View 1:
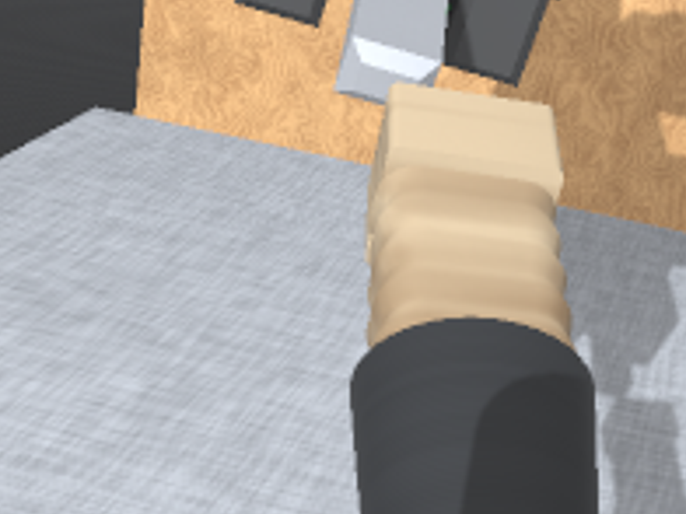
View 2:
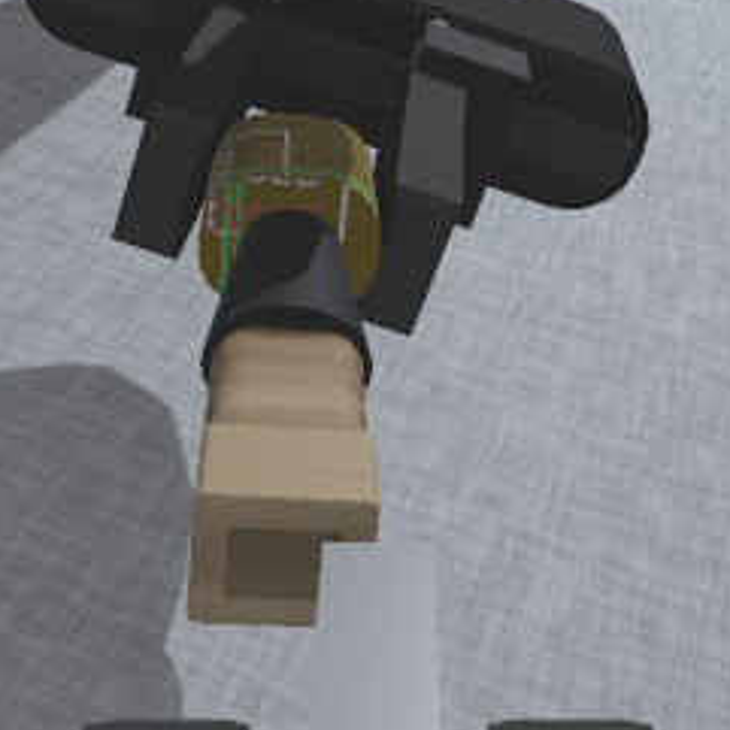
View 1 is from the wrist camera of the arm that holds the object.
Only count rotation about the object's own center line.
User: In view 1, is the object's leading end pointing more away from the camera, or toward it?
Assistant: Away
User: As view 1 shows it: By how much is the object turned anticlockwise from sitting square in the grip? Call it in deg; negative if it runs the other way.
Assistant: -13
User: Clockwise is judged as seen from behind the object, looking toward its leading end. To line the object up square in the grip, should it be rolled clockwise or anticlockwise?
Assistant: Anticlockwise
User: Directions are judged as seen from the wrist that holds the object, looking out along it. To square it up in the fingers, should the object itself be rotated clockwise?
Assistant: No
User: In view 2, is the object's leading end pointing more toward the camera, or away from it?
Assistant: Toward
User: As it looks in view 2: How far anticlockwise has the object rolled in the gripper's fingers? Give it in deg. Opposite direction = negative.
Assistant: 13
